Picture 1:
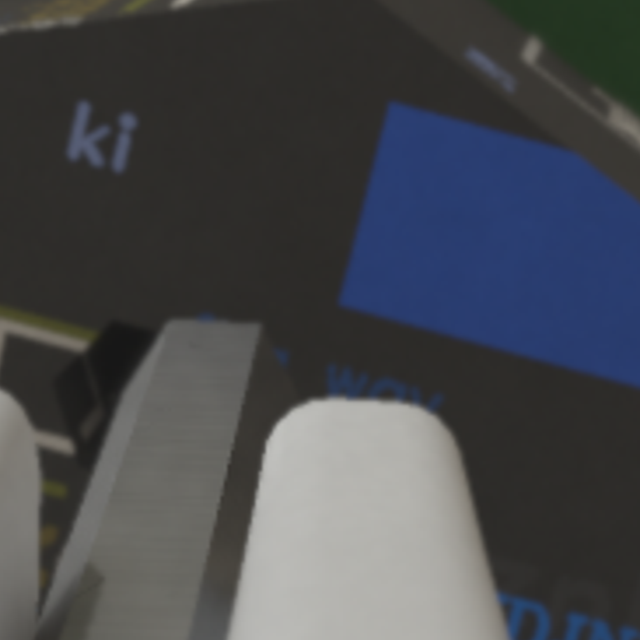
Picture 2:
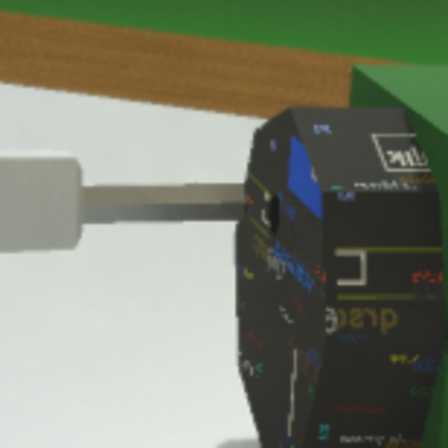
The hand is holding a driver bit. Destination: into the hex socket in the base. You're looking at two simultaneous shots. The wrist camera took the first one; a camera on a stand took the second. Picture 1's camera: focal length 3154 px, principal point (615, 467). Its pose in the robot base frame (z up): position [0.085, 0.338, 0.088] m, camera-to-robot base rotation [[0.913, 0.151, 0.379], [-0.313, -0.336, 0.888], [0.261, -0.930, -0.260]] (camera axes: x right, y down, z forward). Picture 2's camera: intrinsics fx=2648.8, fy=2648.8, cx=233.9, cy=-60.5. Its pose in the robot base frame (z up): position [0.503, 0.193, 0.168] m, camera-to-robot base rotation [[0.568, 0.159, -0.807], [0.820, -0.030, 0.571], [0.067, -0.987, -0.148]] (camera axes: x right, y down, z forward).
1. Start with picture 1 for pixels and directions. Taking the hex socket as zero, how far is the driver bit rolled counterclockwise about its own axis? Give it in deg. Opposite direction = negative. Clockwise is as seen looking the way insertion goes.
11
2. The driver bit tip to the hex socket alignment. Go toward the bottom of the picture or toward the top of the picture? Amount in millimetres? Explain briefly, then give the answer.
Tip at (214, 394), hex socket at (139, 405)
Gap along the axis ≈ 7.4 mm
Pushed straight in, it lands at (239, 356)
Its miss has a component of 50.0 px toward the top of the picture
Scale that way ≈ 20.93 px/mm
Offset = 50.0 / 20.93 = 2.4 mm
Answer: Down, 2.4 mm
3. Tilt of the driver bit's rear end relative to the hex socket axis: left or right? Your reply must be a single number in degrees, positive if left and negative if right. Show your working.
Tip at (214, 394)
30 mm back along its center line: (154, 616)
If it were straight, that would be at (79, 597)
The difference has a component of 73.8 px right
At about 28.22 px/mm, that's 73.8 / 28.22 = 2.6 mm
Its rear end leans asin(2.6 / 30) = 5° that way, so its tip points left
Answer: -5
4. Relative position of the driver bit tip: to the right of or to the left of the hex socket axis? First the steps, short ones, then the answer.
Tip at (214, 394), hex socket at (139, 405)
Gap along the axis ≈ 7.4 mm
Pushed straight in, it lands at (239, 356)
Its miss has a component of 101.9 px right
Scale that way ≈ 21.27 px/mm
Offset = 101.9 / 21.27 = 4.8 mm
Answer: Right
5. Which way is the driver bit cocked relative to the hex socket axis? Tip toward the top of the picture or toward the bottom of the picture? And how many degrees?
Up, 1°
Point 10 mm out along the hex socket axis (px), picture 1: (97, 460)
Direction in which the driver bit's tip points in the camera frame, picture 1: [-0.05, -0.28, 0.96]
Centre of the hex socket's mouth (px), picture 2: (274, 214)
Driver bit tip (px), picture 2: (241, 201)
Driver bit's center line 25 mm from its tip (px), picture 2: (110, 203)
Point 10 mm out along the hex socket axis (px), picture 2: (221, 214)
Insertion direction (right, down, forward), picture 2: [0.97, 0.03, 0.24]
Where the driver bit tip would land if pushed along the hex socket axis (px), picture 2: (281, 201)
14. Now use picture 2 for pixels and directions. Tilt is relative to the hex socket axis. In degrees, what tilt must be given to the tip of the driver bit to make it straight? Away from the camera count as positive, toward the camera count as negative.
-5°
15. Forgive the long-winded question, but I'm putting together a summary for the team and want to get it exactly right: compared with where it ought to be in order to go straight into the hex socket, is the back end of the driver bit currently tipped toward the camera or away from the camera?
Toward
